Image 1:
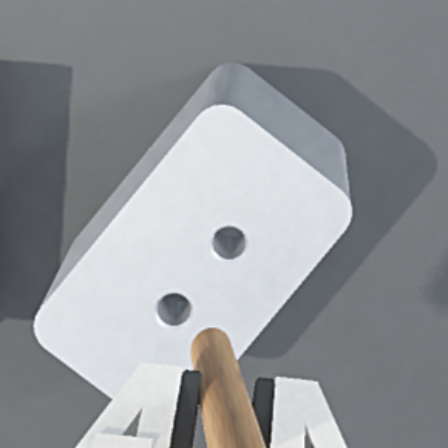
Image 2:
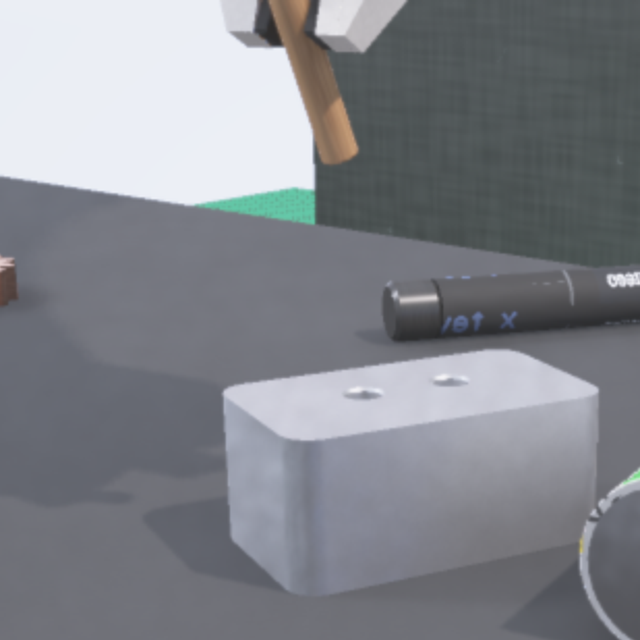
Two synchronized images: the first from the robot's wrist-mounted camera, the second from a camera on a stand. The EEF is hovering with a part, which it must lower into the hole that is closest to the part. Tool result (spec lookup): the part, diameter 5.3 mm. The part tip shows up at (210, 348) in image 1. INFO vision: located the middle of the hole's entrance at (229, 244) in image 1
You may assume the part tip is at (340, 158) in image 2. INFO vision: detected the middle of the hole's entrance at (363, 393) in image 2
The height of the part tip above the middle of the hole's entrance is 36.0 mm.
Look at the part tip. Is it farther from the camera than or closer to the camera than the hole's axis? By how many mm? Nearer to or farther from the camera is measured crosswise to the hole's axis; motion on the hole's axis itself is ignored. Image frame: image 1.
closer, 4 mm
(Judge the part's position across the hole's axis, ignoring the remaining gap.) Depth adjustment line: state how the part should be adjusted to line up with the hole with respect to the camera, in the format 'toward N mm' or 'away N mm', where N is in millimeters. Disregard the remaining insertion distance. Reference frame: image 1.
away 4 mm
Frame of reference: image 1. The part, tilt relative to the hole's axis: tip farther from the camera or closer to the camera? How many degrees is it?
farther, 17°
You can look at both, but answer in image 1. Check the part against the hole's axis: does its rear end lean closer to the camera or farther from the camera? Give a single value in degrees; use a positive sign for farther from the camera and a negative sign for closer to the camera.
-17
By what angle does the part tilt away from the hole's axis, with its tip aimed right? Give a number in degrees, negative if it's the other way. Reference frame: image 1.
-8
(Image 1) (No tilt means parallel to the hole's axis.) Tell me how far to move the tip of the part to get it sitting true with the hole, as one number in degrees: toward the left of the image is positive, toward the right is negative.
-8°
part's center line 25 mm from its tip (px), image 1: (230, 425)
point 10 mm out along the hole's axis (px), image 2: (361, 329)
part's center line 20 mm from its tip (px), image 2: (295, 20)
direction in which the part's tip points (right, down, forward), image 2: [0.26, 0.83, 0.50]
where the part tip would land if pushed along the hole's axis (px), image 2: (347, 401)
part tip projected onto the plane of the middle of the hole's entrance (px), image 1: (231, 218)
